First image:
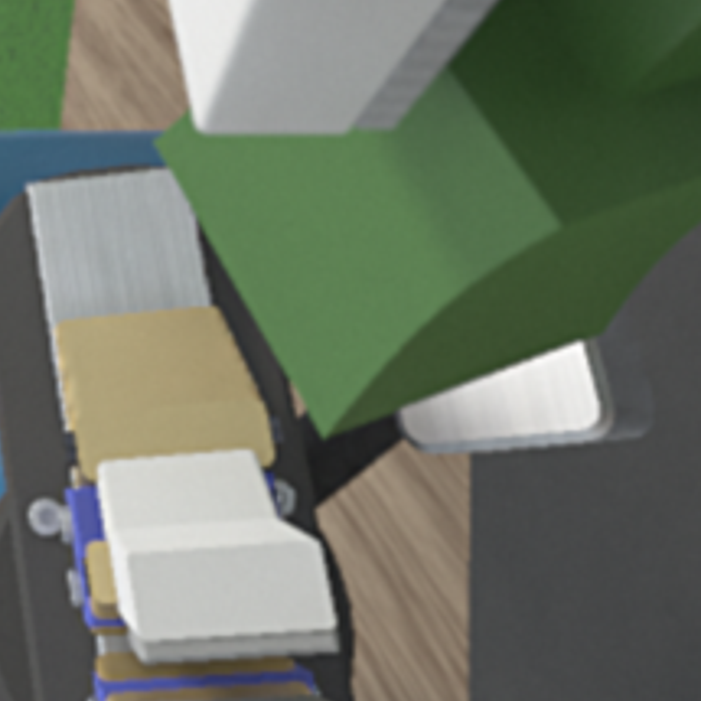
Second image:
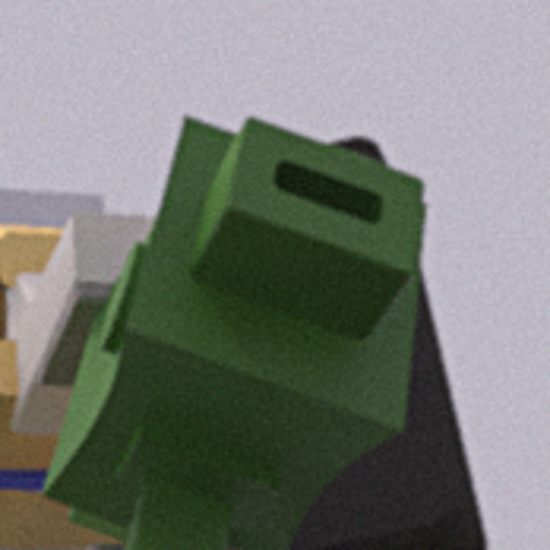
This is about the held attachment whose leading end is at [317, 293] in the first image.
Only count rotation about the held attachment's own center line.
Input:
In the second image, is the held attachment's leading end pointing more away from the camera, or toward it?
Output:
Toward
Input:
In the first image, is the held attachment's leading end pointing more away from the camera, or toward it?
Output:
Away
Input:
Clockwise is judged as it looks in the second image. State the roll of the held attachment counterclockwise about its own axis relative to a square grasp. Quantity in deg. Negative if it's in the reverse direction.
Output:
-19
